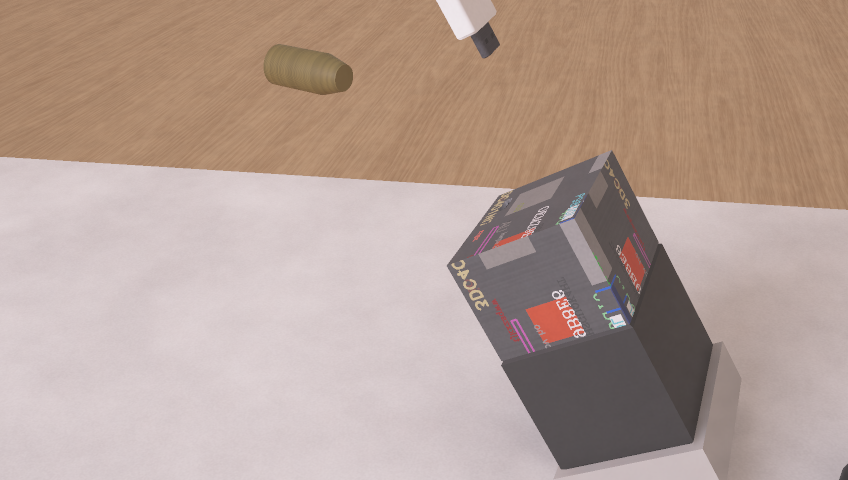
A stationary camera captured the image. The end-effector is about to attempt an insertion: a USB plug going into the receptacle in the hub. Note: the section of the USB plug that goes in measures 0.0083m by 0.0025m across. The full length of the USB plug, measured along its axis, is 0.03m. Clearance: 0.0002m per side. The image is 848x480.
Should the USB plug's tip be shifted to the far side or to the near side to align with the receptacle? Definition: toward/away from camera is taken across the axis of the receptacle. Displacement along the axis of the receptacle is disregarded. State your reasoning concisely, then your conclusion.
Tip at (491,51), receptacle at (505,204)
Gap along the axis ≈ 44.6 mm
Pushed straight in, it lands at (572,205)
Its miss has a component of 32.5 px to the near side
Scale that way ≈ 0.94 px/mm
Offset = 32.5 / 0.94 = 34.6 mm
Answer: far side
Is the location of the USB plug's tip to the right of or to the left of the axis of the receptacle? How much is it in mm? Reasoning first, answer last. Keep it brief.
Tip at (491,51), receptacle at (505,204)
Gap along the axis ≈ 44.6 mm
Pushed straight in, it lands at (572,205)
Its miss has a component of 58.5 px right
Scale that way ≈ 3.64 px/mm
Offset = 58.5 / 3.64 = 16.1 mm
Answer: right, 16.1 mm
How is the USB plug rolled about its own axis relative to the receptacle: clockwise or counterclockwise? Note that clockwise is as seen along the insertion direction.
clockwise
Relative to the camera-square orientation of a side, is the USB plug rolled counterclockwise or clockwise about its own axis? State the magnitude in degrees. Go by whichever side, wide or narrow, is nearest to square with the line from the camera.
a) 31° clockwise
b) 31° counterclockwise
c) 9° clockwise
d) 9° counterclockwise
a
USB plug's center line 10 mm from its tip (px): (472,15)
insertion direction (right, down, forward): [0.49, 0.84, 0.24]
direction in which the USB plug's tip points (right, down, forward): [0.49, 0.81, 0.31]
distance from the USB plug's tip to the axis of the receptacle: 38.0 mm
